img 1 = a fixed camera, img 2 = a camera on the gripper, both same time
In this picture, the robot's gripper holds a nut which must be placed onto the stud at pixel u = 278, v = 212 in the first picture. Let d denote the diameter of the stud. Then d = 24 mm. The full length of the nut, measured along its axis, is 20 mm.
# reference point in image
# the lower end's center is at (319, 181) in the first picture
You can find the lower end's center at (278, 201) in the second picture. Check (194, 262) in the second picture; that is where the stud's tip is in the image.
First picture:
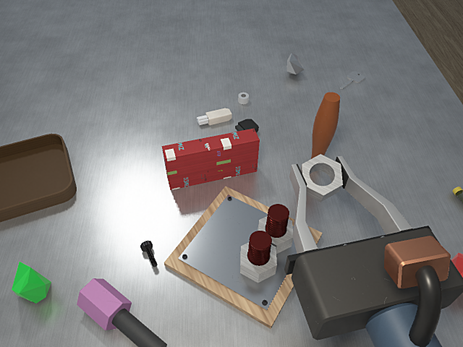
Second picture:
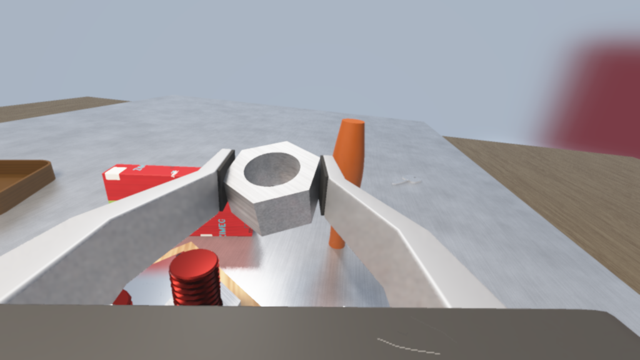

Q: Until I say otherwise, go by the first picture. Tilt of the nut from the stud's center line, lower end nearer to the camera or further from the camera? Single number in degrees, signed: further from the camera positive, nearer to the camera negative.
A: 18.3
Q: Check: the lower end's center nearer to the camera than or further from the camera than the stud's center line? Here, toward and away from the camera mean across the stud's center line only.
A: Further
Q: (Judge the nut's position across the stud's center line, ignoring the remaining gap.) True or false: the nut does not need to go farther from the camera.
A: True
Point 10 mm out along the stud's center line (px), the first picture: (279, 206)
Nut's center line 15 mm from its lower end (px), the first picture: (321, 176)
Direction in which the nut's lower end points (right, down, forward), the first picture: [0.05, 0.39, 0.92]
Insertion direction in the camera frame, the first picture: [-0.01, 0.66, 0.75]
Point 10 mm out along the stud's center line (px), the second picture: (192, 245)
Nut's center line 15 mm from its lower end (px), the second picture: (273, 177)
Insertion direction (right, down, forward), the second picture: [-0.09, 0.92, 0.39]
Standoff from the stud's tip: 35.3 mm
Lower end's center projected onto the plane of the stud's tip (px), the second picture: (276, 259)
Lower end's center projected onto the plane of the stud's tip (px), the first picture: (313, 202)
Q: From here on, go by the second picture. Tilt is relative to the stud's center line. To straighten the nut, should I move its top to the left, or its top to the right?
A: Top to the right
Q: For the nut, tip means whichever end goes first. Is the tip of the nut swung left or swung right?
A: It's swung right.
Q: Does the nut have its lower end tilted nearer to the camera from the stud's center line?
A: No
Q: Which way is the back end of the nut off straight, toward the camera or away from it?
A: Toward the camera, by 14.7°.
